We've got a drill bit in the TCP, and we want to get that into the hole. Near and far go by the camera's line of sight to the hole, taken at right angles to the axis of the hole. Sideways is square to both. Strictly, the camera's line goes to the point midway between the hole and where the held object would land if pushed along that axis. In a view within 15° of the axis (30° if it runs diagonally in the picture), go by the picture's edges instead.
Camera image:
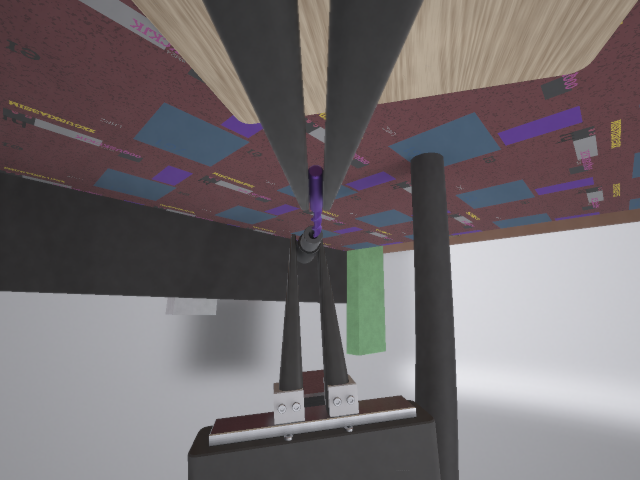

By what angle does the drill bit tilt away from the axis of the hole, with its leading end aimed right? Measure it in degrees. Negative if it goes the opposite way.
8
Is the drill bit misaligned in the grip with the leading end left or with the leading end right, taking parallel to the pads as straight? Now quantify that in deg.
0°
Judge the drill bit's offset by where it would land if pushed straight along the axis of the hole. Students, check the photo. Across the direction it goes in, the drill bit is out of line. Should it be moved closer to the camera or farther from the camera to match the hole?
Farther
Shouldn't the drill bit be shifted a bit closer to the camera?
No
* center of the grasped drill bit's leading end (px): (316, 233)
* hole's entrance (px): (313, 234)
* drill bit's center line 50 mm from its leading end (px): (315, 189)
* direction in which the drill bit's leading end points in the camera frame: [-0.01, 0.28, 0.96]
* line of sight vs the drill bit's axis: 18°
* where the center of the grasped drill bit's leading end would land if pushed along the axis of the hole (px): (313, 239)
